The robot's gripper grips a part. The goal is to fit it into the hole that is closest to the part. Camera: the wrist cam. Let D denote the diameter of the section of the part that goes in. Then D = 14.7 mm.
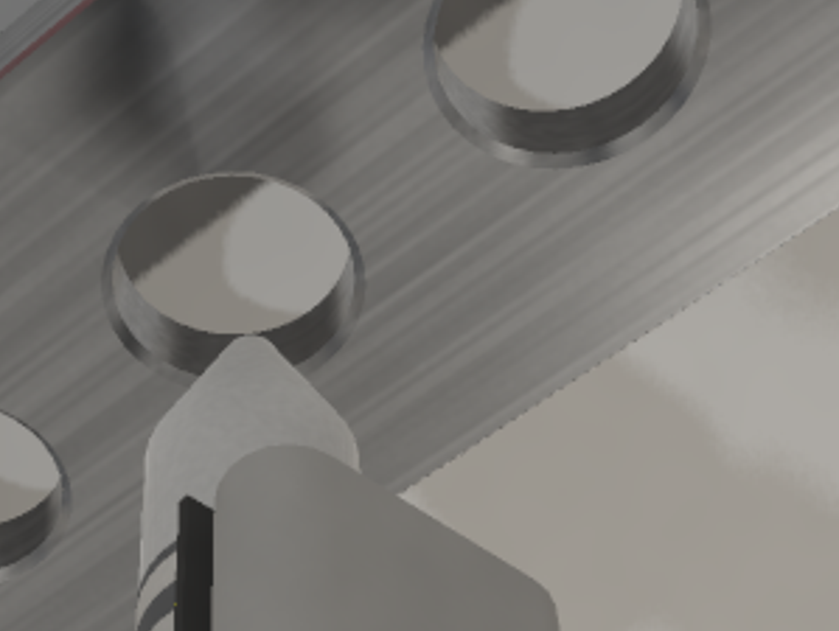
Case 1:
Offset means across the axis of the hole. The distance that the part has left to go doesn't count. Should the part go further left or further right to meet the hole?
left

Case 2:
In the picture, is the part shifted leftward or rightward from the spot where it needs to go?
It's shifted rightward.

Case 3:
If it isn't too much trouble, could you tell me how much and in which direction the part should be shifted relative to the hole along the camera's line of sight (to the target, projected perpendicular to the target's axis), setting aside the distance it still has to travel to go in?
1 mm toward the camera

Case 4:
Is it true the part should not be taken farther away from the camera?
Yes

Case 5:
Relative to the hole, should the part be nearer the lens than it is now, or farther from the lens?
Nearer
